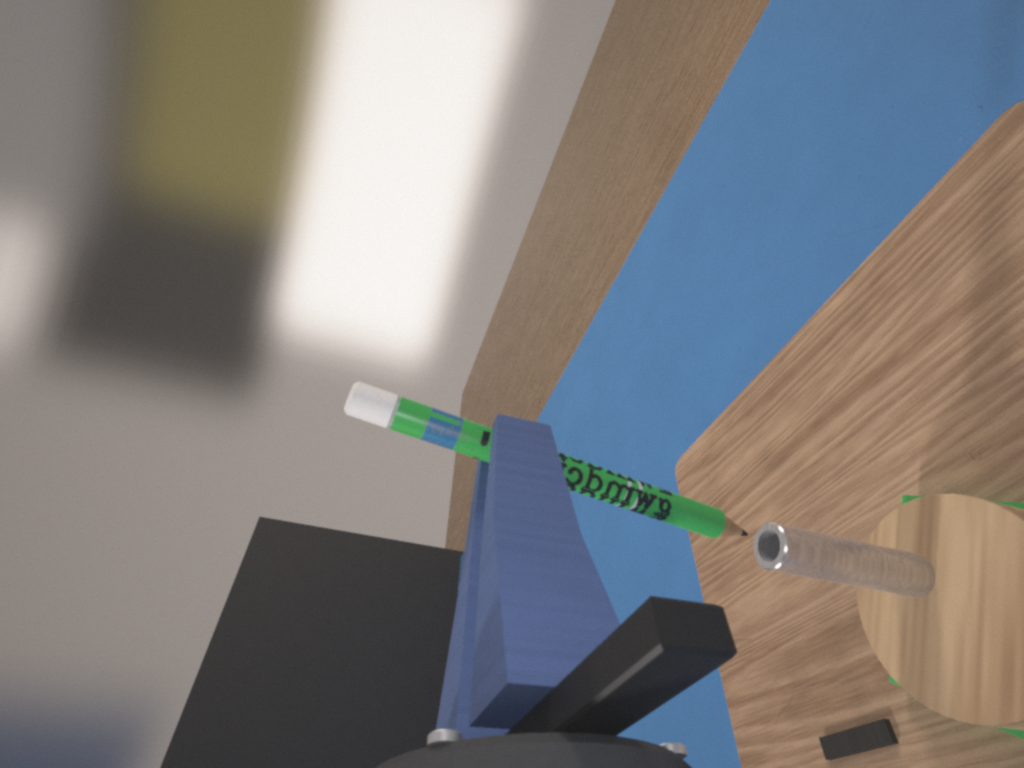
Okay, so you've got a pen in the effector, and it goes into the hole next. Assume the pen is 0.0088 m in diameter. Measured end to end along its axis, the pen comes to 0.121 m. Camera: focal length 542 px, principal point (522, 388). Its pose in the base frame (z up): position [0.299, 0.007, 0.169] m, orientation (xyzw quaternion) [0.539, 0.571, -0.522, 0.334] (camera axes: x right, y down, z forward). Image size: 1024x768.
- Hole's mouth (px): (768, 545)
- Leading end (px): (747, 534)
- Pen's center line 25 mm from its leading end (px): (676, 509)
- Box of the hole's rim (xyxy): [757, 529, 780, 561]
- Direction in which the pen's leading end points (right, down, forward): [0.91, 0.34, 0.22]
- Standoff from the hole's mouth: 7.3 mm
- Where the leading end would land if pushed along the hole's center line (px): (767, 538)
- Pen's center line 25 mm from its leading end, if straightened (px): (673, 519)
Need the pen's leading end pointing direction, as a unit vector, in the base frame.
[0.11, -0.01, -0.99]
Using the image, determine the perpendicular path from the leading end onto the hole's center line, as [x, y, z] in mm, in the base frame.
[1.9, 0.7, 0.0]
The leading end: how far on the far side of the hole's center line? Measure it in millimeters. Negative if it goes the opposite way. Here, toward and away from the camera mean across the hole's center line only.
0.7
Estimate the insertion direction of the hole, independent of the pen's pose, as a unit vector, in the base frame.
[0.00, 0.00, -1.00]
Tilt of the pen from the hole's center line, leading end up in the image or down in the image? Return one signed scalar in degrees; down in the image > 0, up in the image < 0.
6.4
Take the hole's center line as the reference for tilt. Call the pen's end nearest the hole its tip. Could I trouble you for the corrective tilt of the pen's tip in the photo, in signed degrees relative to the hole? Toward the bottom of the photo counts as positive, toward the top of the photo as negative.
-6.4°
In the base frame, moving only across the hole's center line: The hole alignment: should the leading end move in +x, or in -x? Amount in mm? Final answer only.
1.9 mm +x
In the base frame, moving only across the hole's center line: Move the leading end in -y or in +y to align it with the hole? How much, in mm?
0.7 mm +y
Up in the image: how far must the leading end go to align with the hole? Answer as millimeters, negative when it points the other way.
-1.9
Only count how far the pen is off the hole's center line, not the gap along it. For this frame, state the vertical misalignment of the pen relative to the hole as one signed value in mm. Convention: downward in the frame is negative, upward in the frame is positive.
+1.9 mm
